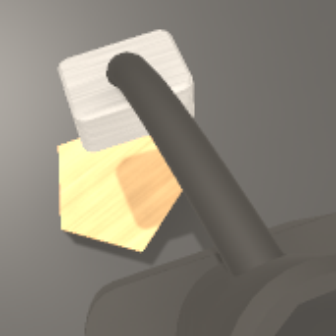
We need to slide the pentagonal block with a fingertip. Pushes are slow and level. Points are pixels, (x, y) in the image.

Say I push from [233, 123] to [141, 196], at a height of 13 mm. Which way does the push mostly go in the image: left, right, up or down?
left

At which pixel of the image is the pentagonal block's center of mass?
[116, 187]

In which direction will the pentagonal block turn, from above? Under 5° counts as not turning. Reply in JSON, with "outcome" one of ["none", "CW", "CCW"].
{"outcome": "CW"}
